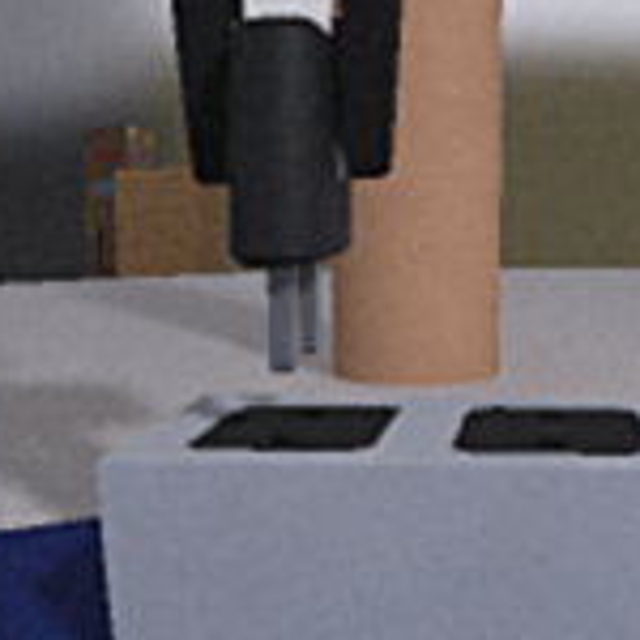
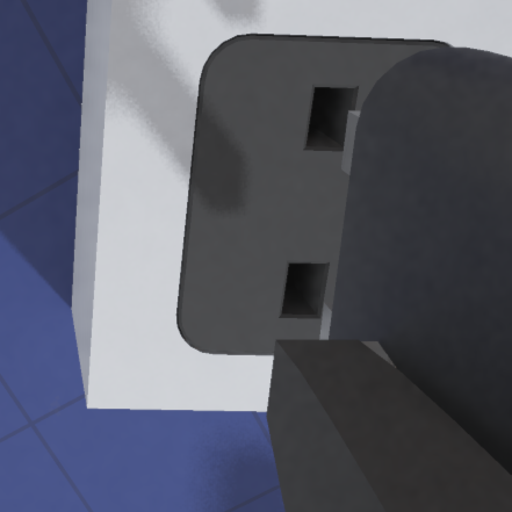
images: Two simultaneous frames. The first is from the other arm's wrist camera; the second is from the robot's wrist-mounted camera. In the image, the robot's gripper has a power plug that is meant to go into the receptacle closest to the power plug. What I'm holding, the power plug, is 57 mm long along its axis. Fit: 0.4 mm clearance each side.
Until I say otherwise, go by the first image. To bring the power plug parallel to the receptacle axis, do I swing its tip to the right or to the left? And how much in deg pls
0°

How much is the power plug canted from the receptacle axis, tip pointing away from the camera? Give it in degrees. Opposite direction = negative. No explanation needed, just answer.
0

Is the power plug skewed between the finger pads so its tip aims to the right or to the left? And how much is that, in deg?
1° left

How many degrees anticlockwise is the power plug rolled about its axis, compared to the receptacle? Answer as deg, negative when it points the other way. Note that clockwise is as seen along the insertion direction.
2

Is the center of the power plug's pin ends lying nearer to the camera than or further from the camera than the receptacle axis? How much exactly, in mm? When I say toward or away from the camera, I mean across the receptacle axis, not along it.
0 mm
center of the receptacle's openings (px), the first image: [298, 425]
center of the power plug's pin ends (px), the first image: [297, 360]
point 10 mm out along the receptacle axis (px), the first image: [297, 369]
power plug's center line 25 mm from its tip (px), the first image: [295, 218]
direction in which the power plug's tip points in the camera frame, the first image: [-0.01, 0.97, 0.24]
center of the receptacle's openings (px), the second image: [316, 207]
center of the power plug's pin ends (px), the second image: [348, 236]
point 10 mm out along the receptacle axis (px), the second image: [341, 230]
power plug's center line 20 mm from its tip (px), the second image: [414, 297]
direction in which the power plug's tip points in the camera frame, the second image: [-0.03, -0.41, 0.91]
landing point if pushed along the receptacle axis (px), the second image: [318, 208]
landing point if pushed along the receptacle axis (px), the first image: [299, 425]
